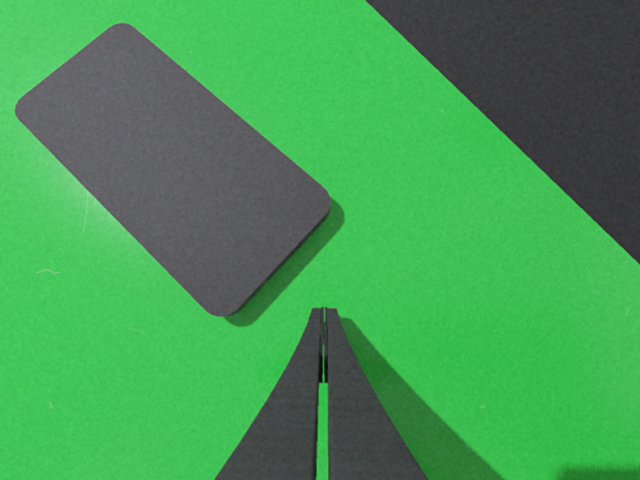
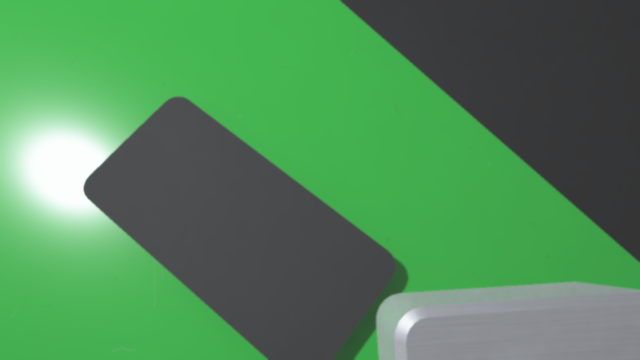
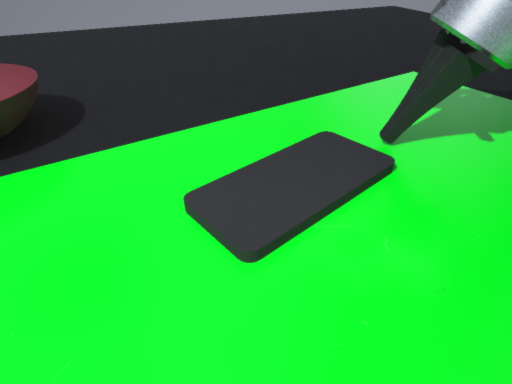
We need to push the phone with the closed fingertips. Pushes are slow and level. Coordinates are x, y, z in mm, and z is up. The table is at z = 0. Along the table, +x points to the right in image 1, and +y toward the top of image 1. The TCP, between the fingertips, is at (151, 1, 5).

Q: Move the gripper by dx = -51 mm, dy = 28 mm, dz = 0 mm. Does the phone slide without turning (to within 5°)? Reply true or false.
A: false
